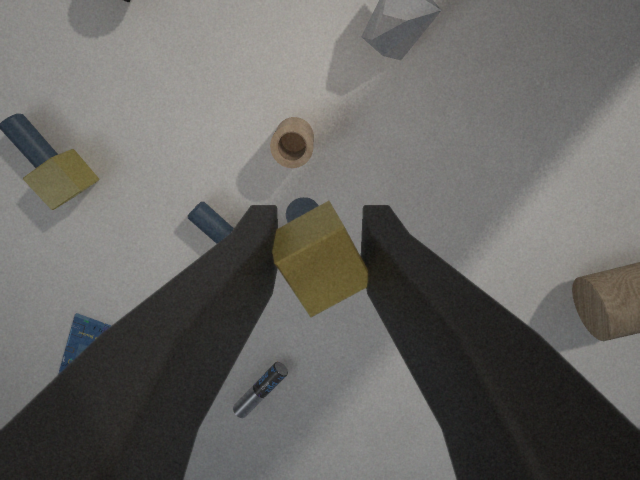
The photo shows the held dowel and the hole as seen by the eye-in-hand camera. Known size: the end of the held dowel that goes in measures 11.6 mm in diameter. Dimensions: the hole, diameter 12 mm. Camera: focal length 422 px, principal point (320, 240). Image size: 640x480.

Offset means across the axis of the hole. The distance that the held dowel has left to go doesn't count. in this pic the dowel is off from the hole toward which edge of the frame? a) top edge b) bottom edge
b
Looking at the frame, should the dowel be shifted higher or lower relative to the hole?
Higher
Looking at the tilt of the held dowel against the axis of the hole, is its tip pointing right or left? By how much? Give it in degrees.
Left, 10.2 degrees
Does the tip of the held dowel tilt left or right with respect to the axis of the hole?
Left
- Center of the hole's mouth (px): (291, 147)
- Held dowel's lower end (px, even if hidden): (302, 212)
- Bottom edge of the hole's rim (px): (292, 160)
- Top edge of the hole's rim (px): (291, 132)
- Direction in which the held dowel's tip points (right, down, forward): [-0.18, -0.42, 0.89]
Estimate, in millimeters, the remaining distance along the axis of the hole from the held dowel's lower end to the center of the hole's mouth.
Hard to tell from nearly end-on: roughly 46 to 66 mm. A side view would help.
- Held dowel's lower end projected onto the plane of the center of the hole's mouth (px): (307, 171)
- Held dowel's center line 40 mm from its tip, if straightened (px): (296, 271)
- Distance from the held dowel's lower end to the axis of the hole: 12 mm
